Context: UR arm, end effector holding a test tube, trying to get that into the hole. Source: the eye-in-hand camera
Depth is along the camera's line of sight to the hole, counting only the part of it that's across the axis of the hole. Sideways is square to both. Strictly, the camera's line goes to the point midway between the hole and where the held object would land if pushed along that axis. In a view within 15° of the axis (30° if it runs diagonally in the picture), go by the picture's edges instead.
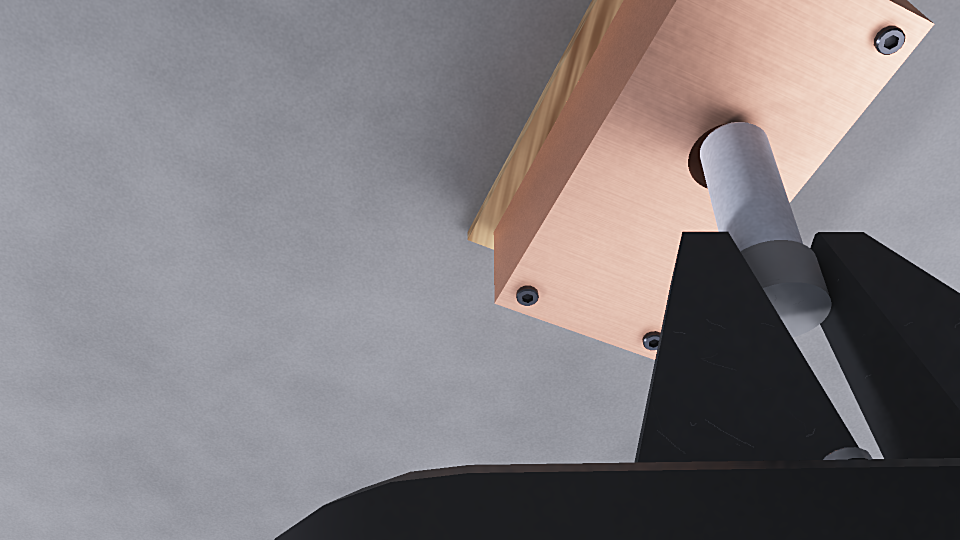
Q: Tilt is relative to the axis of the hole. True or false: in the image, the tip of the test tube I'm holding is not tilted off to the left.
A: True
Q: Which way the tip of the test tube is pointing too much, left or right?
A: It points too much to the right.
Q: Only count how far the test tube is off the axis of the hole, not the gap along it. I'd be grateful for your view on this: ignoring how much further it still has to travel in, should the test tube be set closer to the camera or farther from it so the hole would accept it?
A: farther
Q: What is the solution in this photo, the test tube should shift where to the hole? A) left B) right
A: A
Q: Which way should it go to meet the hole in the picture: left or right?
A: Left
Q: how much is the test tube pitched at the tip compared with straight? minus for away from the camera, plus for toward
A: +10°
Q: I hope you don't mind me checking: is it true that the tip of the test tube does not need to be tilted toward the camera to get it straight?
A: Yes
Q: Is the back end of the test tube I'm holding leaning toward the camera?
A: No.
